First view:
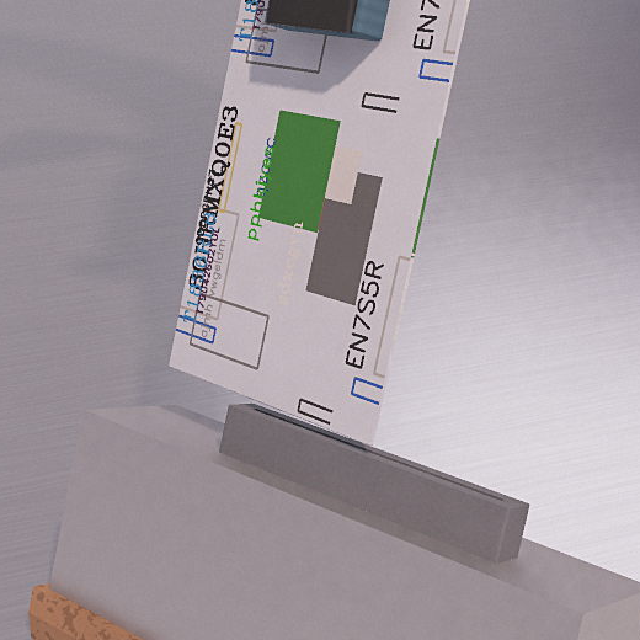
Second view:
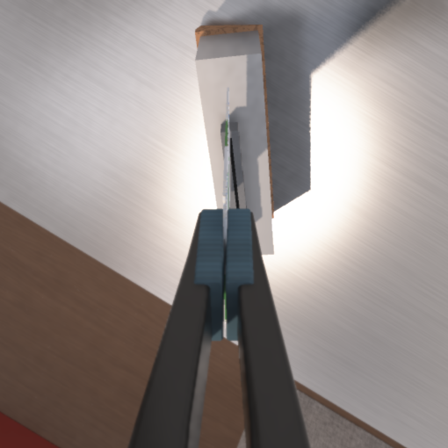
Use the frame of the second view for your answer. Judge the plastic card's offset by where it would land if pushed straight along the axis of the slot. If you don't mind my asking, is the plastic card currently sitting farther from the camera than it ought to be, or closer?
closer
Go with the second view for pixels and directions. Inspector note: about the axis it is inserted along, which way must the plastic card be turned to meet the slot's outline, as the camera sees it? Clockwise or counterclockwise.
counterclockwise
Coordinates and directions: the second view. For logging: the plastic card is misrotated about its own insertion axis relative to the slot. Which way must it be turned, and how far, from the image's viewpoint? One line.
counterclockwise 6 degrees
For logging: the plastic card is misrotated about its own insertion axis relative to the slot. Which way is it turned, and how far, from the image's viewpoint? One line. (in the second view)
clockwise 6 degrees
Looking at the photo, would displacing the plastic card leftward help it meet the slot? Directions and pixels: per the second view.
No
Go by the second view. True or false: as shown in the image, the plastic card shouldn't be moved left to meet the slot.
True
